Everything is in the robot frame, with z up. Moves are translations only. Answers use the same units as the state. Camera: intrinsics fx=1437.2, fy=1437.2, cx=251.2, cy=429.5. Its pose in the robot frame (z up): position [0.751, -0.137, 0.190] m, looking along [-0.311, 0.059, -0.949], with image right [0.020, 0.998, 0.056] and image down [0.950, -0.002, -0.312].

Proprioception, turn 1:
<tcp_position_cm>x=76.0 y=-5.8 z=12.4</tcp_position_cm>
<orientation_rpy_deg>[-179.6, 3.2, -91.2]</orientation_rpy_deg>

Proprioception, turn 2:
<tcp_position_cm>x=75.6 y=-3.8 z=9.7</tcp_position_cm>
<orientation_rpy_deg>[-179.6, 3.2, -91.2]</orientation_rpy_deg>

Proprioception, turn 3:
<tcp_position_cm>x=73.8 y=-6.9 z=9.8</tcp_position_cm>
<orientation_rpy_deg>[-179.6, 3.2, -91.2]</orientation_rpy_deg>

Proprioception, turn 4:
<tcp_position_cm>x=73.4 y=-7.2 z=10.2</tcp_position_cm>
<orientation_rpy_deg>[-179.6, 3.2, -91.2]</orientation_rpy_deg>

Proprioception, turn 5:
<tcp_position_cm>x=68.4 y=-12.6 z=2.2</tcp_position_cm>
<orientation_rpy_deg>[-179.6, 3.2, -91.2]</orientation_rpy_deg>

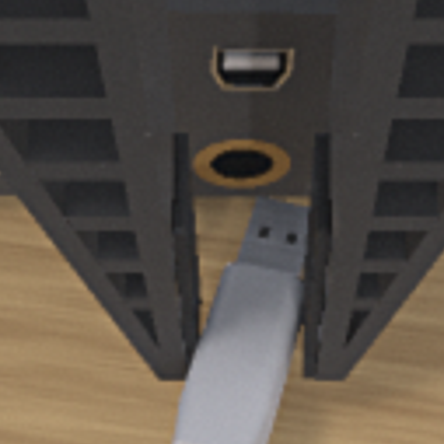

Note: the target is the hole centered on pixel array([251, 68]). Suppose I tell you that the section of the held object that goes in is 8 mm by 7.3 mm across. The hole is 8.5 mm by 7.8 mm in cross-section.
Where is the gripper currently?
x=68.4 y=-12.6 z=2.2

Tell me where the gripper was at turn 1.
x=76.0 y=-5.8 z=12.4
